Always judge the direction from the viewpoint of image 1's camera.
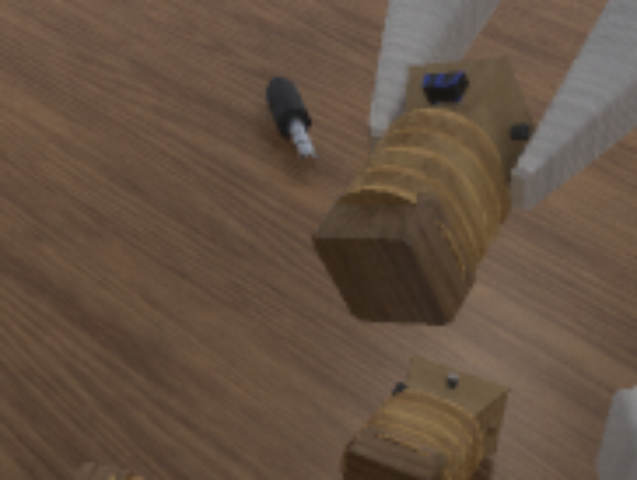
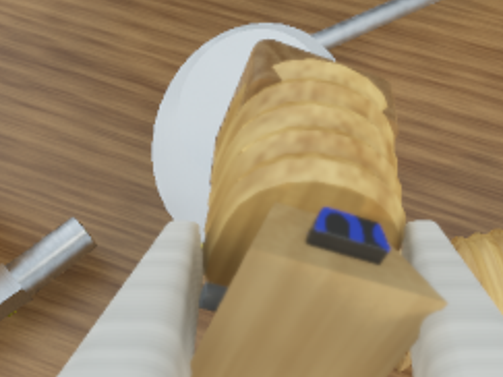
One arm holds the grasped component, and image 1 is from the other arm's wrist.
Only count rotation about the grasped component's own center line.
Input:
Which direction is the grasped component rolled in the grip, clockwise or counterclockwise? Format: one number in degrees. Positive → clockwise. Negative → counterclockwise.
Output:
-22
